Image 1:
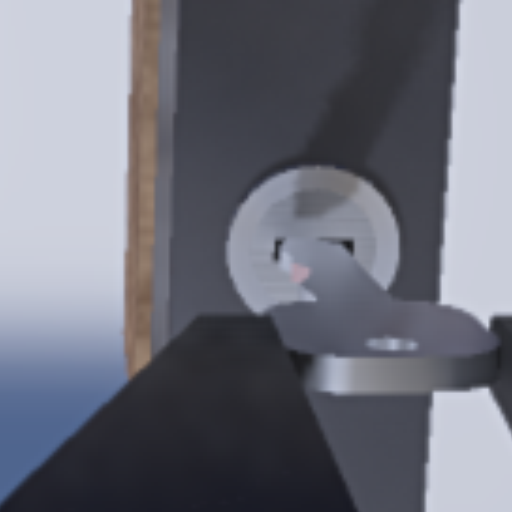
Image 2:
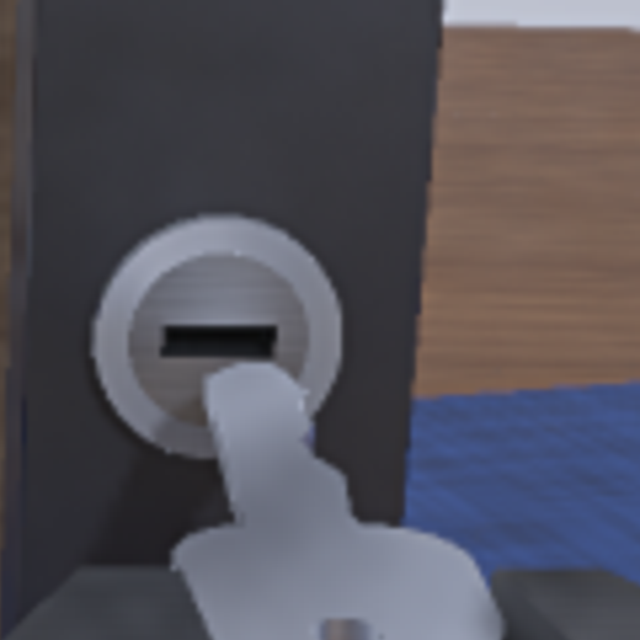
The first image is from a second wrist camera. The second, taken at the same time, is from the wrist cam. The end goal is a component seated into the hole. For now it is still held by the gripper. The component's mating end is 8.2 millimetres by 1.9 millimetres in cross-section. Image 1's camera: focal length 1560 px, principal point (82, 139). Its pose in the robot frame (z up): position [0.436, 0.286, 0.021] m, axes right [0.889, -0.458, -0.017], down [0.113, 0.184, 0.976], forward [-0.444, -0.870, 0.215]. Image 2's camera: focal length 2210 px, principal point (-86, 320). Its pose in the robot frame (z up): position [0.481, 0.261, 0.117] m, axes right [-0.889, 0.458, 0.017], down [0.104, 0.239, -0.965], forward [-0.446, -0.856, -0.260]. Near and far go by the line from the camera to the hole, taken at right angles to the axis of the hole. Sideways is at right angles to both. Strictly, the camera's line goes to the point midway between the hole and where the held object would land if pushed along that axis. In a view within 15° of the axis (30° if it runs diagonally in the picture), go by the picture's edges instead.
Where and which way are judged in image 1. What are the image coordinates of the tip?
(298, 247)

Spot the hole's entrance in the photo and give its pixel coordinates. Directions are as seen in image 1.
(313, 250)

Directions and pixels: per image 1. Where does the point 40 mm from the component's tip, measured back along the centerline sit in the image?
(377, 344)

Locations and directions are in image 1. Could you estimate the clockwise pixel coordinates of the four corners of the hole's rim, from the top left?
(274, 238), (353, 239), (352, 262), (273, 261)

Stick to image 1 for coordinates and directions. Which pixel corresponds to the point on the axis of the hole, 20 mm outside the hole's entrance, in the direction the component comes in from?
(343, 307)

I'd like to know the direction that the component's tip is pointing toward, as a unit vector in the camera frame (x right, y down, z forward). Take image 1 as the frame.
[-0.03, -0.14, 0.99]

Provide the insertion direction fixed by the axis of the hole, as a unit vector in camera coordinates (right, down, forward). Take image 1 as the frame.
[-0.01, -0.22, 0.98]

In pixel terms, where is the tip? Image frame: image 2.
(255, 375)

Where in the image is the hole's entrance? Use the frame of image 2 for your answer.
(218, 341)

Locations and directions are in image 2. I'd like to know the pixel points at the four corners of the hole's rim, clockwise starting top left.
(162, 323), (276, 326), (274, 358), (160, 356)

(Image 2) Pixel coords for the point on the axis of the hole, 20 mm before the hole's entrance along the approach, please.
(254, 419)

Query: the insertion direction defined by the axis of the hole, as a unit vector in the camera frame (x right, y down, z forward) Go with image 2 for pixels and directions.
[0.01, -0.26, 0.97]

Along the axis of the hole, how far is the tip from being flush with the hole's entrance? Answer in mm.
4 mm

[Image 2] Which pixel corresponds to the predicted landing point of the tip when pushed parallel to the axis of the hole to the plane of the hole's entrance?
(247, 360)

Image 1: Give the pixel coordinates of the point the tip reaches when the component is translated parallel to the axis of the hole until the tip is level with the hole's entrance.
(293, 236)

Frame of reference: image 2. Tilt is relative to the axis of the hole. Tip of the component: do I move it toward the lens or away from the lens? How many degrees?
Away from the lens, 3°

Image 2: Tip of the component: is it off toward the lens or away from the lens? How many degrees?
Toward the lens, 3°

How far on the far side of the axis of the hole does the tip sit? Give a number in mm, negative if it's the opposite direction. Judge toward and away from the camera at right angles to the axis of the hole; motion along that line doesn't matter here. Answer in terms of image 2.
+2

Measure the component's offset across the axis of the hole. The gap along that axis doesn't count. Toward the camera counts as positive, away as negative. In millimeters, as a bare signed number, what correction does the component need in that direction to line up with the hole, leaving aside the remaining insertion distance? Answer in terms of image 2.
2

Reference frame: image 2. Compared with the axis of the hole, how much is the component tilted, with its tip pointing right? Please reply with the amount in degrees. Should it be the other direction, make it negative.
+3
